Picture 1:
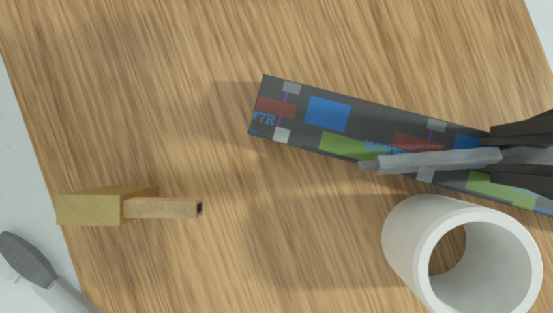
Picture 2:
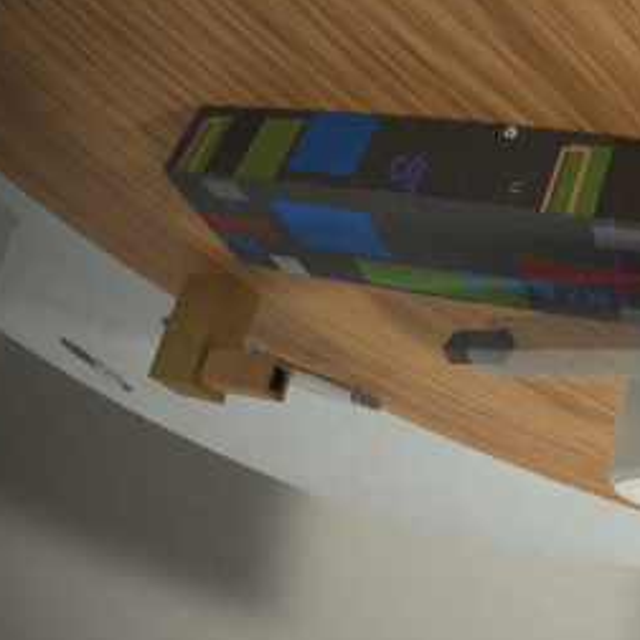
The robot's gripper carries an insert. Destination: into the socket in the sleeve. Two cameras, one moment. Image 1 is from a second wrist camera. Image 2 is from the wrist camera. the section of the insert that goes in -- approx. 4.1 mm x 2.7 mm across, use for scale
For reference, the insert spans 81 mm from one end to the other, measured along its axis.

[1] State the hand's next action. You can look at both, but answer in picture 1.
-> Swing the insert's rear end 4 degrees toward the bottom of the picture, pivoting on its tip. Turn it 25 degrees counterclockwise, as seen from its rear end. Shift the insert 15 mm toward the bottom of the picture and 1 mm to the near side. Then guide it straight in.
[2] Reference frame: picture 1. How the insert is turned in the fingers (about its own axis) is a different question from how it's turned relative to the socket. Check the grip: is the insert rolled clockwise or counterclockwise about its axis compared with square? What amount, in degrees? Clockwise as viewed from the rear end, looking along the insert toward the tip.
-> Can't tell exactly from this view: probably between 37 degrees clockwise and 6 degrees clockwise. A closer look or another angle would help.
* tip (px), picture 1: [357, 166]
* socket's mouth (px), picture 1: [199, 207]
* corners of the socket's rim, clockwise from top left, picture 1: [197, 204], [201, 202], [201, 211], [197, 213]
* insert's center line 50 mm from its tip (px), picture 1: [500, 156]
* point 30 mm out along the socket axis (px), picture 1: [281, 208]
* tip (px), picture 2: [452, 346]
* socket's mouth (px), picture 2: [277, 379]
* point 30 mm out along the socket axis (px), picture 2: [376, 391]
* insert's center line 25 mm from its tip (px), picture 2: [605, 346]
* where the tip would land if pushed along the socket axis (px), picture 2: [230, 332]
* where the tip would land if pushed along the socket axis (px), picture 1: [201, 166]
